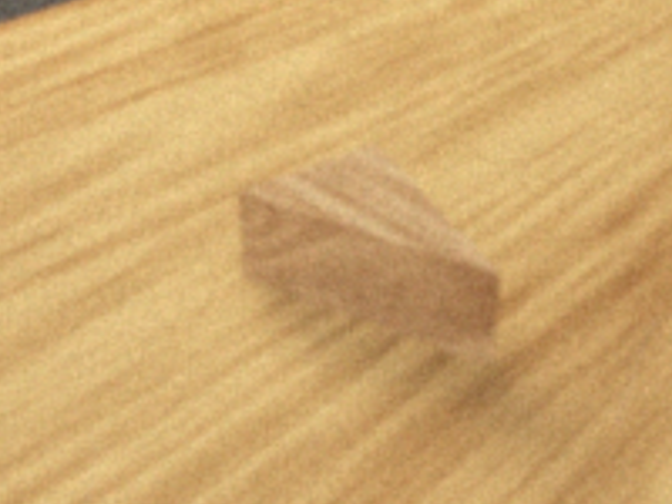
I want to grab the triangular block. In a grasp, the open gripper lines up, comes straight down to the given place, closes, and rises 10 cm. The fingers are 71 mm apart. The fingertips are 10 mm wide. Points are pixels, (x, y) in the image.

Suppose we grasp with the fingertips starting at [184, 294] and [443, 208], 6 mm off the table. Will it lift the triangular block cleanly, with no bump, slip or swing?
Yes
